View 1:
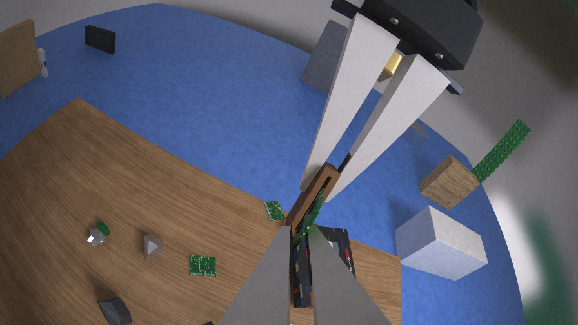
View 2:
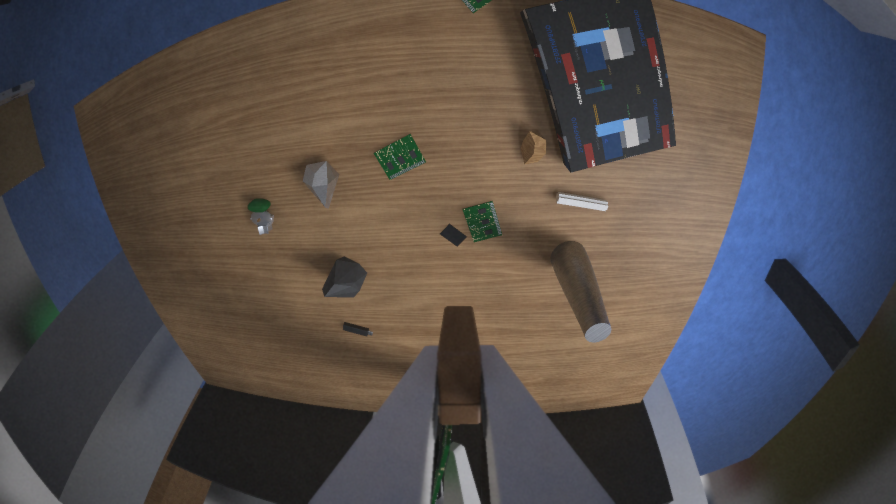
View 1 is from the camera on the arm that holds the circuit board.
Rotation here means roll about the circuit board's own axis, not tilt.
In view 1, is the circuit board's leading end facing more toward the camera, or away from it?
Away

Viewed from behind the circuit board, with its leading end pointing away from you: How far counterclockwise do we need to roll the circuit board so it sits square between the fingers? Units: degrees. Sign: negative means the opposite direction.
30

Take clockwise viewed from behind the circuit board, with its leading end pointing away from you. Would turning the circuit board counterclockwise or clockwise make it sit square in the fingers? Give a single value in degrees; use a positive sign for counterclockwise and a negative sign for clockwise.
30

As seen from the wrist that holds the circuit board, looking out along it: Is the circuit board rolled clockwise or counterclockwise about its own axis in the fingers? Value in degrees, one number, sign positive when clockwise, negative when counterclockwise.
30

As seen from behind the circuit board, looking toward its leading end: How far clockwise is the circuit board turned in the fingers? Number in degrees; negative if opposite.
30
